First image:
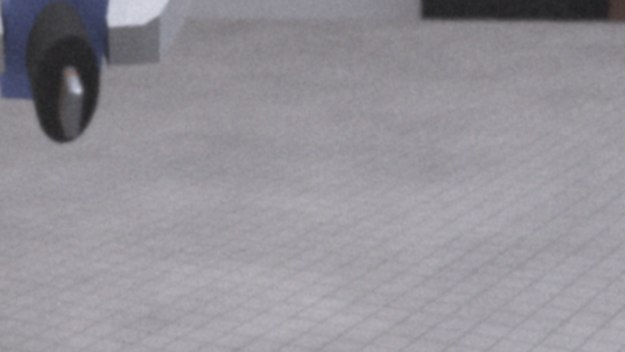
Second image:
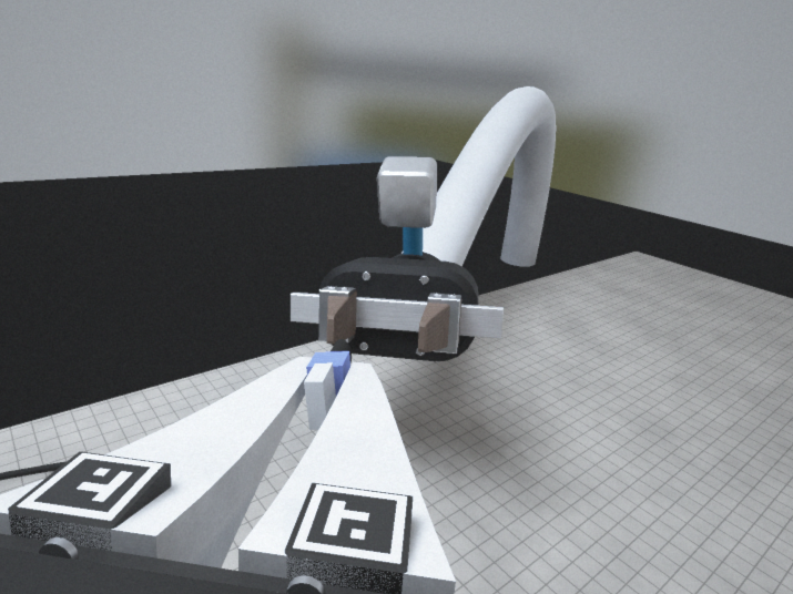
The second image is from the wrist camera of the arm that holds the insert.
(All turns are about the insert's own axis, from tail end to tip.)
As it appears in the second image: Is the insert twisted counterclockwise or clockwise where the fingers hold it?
Counterclockwise

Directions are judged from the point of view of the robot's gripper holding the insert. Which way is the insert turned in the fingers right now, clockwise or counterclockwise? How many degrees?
Counterclockwise, 8°

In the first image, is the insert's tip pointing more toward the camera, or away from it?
Toward

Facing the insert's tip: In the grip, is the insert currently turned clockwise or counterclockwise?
Clockwise

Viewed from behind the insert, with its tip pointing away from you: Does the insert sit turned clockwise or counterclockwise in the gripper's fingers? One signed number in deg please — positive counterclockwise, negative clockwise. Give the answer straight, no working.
+8
